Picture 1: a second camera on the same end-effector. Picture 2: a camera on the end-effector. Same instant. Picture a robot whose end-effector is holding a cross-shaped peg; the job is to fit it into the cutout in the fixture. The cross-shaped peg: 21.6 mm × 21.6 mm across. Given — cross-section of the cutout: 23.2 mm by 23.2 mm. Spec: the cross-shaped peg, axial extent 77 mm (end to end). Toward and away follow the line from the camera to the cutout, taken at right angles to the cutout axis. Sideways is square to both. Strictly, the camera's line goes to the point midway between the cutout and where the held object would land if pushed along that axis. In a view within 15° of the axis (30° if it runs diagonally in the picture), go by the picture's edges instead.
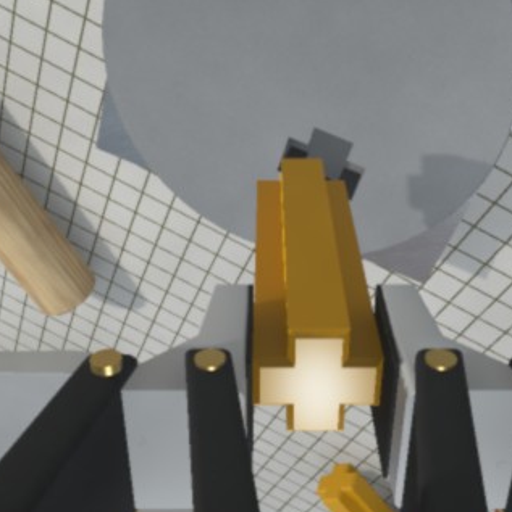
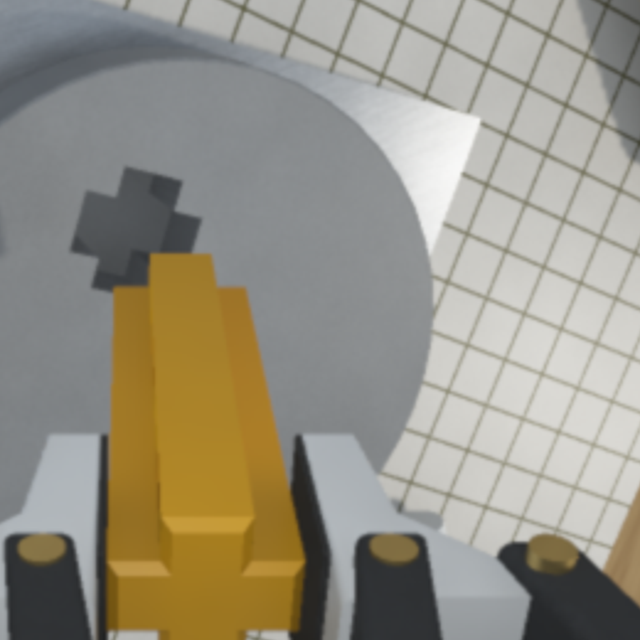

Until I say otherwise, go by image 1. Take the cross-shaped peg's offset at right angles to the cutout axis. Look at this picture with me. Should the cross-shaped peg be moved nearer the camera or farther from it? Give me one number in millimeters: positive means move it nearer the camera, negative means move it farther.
-6 mm
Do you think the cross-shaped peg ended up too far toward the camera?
Yes
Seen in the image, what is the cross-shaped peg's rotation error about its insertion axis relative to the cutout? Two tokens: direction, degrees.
anticlockwise 18
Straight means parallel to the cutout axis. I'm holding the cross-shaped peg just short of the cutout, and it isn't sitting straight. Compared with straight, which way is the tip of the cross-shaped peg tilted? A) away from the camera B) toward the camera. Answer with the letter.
A
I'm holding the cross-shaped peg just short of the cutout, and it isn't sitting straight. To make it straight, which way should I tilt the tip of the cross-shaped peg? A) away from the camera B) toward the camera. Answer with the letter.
B
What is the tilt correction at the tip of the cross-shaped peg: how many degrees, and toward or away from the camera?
12° toward the camera
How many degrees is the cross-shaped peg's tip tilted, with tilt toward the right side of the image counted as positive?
-12°
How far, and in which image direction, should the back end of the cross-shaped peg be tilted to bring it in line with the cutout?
12° to the left
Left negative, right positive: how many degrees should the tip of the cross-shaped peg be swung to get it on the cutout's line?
12°
